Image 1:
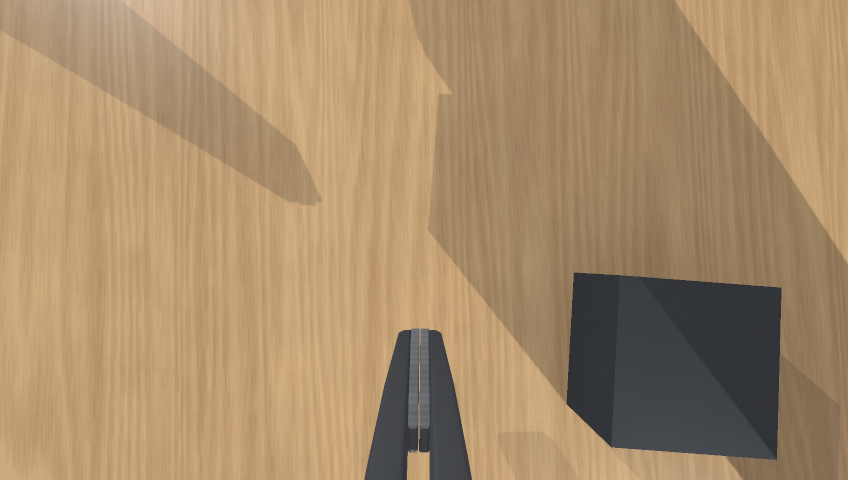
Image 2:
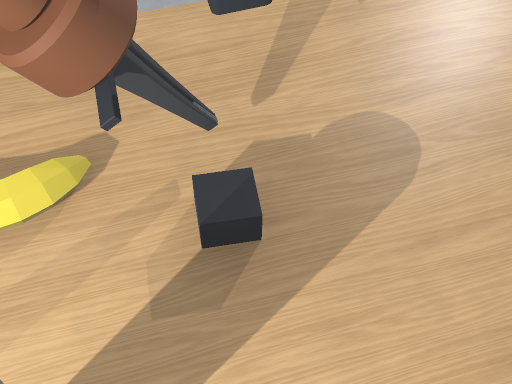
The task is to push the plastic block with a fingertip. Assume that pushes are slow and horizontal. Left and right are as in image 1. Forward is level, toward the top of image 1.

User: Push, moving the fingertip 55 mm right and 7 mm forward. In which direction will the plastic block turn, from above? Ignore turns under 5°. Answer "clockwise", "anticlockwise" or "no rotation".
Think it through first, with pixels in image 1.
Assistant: The push goes from (419, 340) to (636, 314).
In image 1, it goes mostly right.
The center of mass is at (660, 352). Projected to the push's height, it's at (684, 361).
The push's line passes above the center of mass.
Pushing right, above the center of mass, turns it clockwise.
Answer: clockwise

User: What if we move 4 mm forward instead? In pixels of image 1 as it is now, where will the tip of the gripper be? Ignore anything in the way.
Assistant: (419, 324)

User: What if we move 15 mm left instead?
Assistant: (360, 340)

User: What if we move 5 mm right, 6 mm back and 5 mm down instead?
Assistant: (437, 361)

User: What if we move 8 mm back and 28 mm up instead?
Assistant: (419, 412)
